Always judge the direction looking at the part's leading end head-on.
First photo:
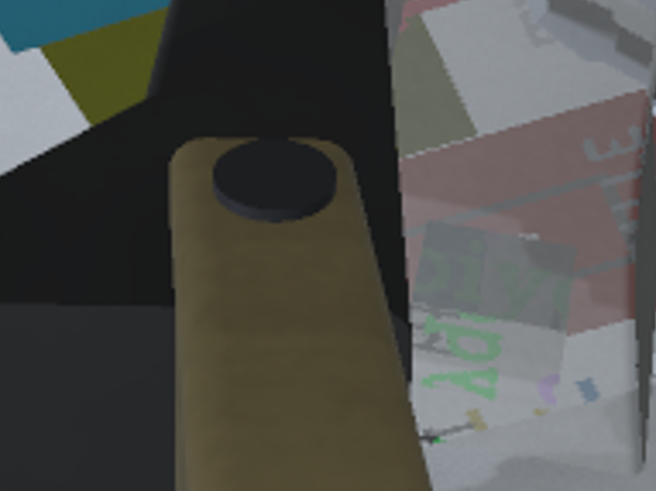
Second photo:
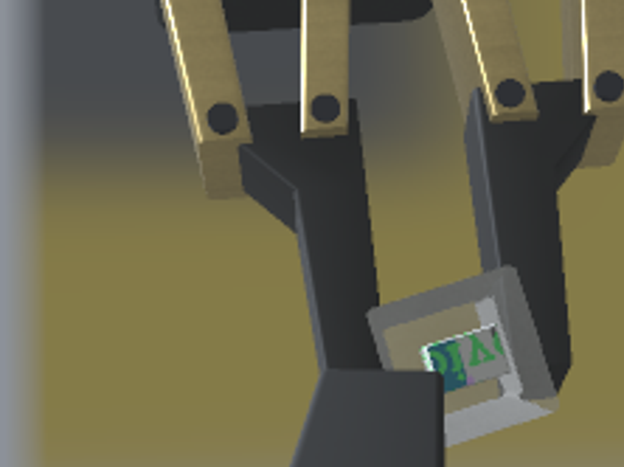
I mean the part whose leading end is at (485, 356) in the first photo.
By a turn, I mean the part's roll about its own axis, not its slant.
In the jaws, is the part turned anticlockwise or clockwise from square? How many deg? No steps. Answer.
anticlockwise, 12°
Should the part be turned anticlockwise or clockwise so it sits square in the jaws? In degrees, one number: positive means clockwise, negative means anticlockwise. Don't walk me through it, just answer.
12
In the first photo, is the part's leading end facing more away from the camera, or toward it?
away
